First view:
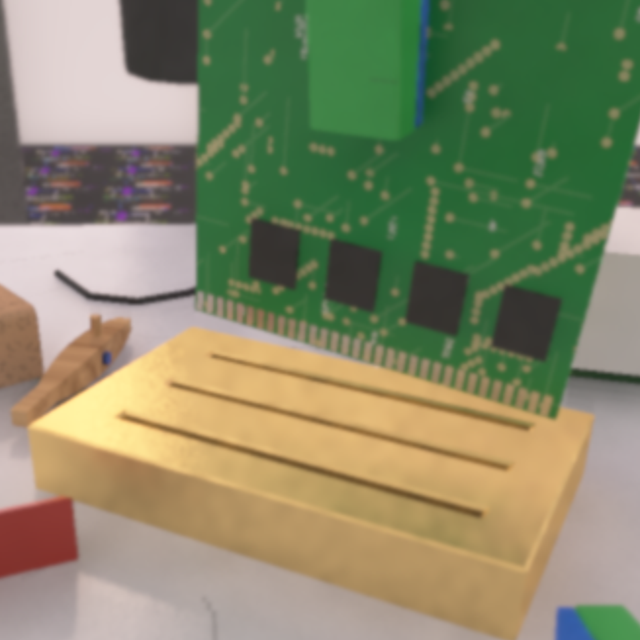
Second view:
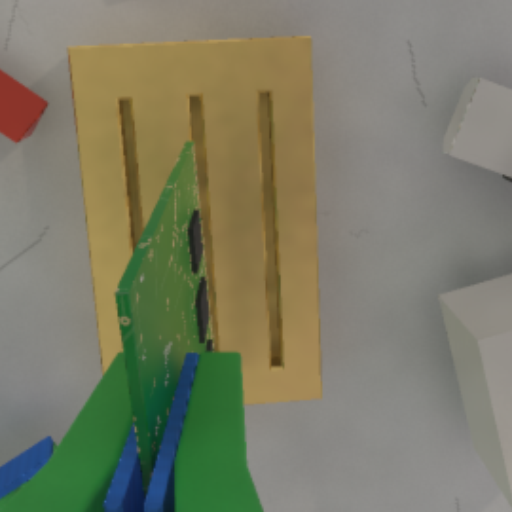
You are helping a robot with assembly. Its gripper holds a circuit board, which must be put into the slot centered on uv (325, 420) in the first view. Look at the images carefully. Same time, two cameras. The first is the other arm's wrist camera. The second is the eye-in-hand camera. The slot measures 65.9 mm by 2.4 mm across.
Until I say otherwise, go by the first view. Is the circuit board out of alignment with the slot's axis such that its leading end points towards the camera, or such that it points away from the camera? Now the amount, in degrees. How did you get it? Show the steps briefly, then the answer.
Leading end at [364, 360]
30 mm back along its center line: [388, 188]
If it were straight, that would be at [375, 180]
The difference has a component of 5.4 px towards the camera
At about 1.56 px/mm, that's 5.4 / 1.56 = 3.5 mm
Its back end leans asin(3.5 / 30) = 7° that way, so its leading end points away from the camera
Final answer: away, 7 deg

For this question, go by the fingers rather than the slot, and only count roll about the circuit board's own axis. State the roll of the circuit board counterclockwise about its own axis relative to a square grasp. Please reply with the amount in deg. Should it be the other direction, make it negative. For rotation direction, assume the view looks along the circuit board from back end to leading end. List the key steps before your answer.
Across its leading end, its midline runs from [203, 310] to [549, 416]
Square in the fingers, that would run from [208, 306] to [546, 422]
So it's rolled about 3° counterclockwise
Final answer: 3

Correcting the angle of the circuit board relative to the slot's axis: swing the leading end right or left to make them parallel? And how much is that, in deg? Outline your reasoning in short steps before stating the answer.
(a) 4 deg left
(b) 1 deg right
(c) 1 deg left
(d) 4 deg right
Leading end at [364, 360]
30 mm back along its center line: [388, 188]
If it were straight, that would be at [375, 180]
The difference has a component of 12.3 px right
At about 6.64 px/mm, that's 12.3 / 6.64 = 1.9 mm
Its back end leans asin(1.9 / 30) = 4° that way, so its leading end points left
Final answer: d

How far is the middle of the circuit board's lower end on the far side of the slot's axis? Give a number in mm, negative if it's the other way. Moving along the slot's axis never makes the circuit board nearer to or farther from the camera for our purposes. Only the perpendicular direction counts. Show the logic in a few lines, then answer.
The first view: leading end at [364, 360], slot at [325, 420]
The second view: leading end at [204, 289], slot at [204, 241]
Let g be the gap along the axis, d the offset away from the first view's camera, and s the offset to the right in the first view
s ≈ 6.2 mm
In the first view it looks 10.4 mm out along the axis: 0.88 g + 0.47 d - 0.01 s = 10.4
In the second view it looks 0.6 mm across the axis (right is positive): 0.87 d + 0.49 s = 0.6
Solving: g = 13.4 mm, d = -2.8 mm
Final answer: -2.8

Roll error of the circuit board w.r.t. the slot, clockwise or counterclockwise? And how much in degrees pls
counterclockwise, 1 deg

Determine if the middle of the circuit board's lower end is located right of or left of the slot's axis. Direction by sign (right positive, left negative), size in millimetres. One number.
6.2

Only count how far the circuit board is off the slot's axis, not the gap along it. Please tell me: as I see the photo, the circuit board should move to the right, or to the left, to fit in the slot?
To the left

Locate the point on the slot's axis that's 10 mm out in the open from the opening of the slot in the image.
[327, 369]

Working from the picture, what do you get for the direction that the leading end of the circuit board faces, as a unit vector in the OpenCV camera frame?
[-0.08, 0.83, 0.55]

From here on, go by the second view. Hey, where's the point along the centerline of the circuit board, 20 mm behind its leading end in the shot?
[194, 338]

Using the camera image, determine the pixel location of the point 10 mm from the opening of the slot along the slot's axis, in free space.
[203, 254]

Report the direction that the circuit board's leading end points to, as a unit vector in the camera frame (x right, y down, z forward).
[-0.01, -0.32, 0.95]

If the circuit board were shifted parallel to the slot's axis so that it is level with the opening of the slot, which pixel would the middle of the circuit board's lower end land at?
[205, 269]

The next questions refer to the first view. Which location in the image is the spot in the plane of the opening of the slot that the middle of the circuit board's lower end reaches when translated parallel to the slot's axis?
[360, 429]

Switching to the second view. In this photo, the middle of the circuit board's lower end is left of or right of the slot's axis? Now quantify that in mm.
right, 0.6 mm
